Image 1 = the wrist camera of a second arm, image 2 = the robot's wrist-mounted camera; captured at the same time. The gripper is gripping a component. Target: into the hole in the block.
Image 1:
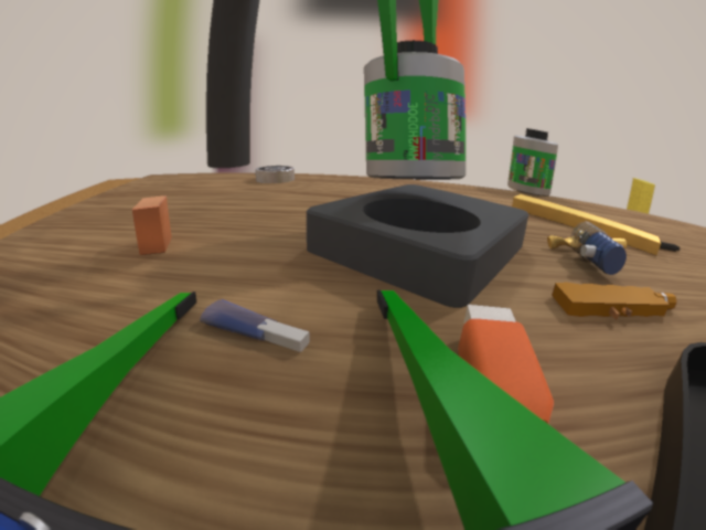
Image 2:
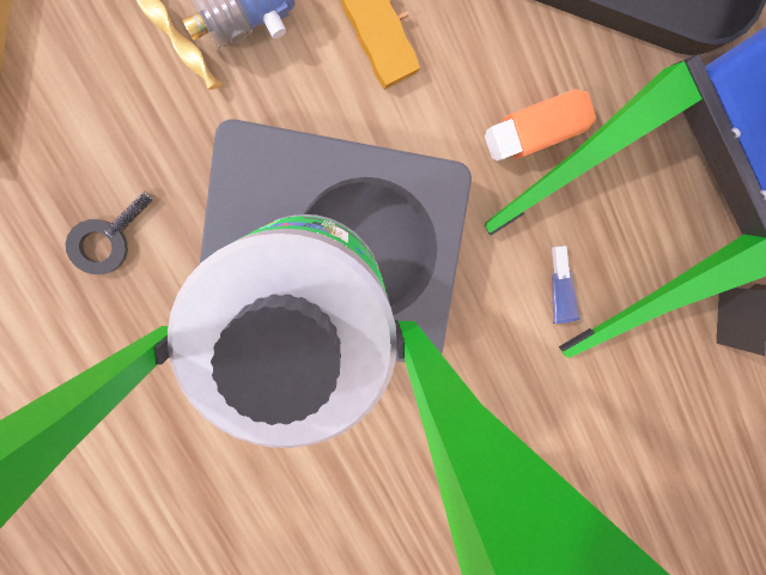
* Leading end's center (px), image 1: (416, 176)
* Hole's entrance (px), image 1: (422, 213)
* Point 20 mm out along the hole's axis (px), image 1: (425, 177)
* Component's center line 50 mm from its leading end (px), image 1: (414, 97)
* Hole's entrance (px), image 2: (367, 250)
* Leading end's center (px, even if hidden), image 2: (308, 288)
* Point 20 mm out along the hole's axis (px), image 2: (372, 251)
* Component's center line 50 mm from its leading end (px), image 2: (293, 325)
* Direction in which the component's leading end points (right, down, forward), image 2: [-0.07, -0.23, 0.97]
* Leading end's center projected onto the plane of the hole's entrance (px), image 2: (308, 284)
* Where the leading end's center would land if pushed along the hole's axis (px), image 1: (413, 199)

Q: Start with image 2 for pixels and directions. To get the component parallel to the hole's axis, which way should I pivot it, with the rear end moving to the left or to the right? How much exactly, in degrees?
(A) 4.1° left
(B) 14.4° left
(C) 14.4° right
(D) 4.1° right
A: D

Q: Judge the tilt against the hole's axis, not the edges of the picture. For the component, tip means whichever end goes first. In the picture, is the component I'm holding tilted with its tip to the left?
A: No

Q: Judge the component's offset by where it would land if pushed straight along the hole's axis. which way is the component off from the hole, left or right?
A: left

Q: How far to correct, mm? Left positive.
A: -26.5 mm

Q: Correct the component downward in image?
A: No

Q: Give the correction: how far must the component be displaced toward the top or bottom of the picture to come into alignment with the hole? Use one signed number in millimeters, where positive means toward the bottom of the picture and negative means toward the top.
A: -15.3 mm

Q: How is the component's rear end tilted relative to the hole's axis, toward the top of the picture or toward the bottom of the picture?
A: Down

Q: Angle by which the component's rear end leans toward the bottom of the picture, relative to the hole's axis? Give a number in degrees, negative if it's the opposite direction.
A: 7.0

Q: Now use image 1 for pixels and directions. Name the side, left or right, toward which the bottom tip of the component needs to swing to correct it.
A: left

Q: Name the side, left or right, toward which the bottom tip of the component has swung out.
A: right
